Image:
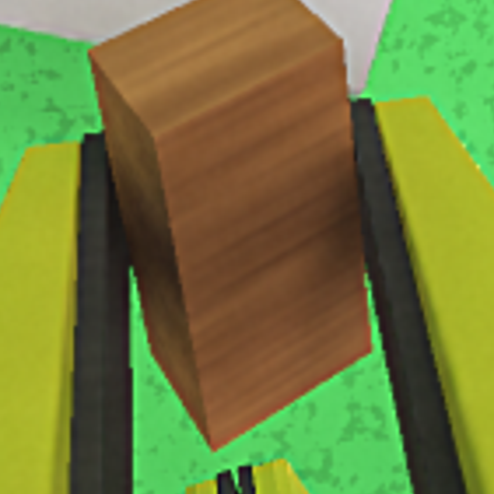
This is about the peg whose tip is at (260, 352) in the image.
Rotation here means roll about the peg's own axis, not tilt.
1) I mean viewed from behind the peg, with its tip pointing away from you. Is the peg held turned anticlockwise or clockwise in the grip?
Anticlockwise
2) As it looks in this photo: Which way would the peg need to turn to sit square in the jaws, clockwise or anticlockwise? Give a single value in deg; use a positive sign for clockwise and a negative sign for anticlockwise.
+27
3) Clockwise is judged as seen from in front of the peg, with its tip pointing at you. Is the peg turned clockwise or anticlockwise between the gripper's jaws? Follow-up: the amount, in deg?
Clockwise, 27°
